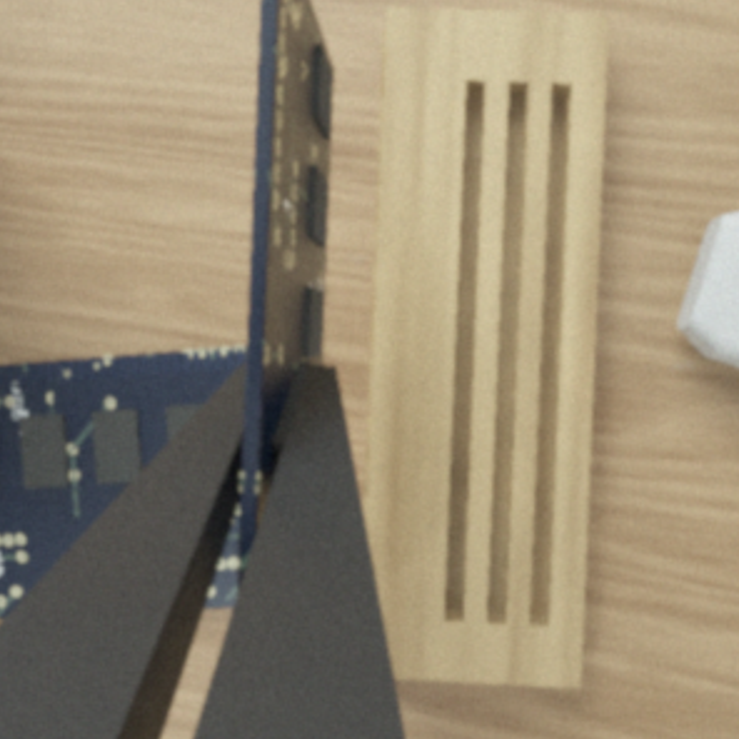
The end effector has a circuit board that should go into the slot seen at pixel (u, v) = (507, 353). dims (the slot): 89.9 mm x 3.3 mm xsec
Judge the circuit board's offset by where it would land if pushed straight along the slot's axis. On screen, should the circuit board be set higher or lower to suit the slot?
higher
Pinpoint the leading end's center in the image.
(316, 380)
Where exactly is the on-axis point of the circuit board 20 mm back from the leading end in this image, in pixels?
(296, 389)
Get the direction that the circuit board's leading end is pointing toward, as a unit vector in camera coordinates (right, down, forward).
[0.03, 0.00, 1.00]
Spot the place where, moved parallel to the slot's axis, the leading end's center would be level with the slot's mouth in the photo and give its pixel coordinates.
(333, 373)
